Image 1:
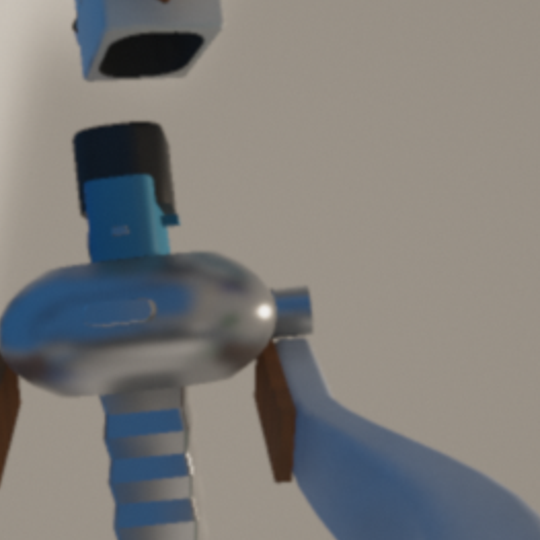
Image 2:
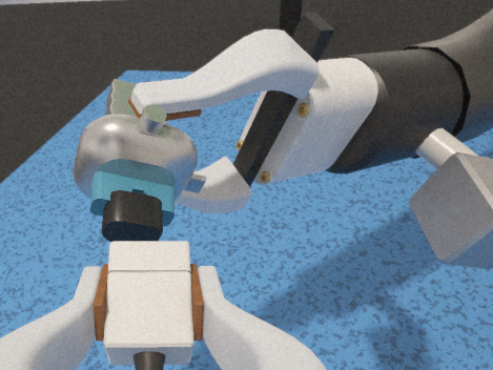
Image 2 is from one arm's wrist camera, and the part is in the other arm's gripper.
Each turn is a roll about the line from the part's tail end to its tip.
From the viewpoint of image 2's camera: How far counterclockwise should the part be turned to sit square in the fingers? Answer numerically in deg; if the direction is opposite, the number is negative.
+5.8
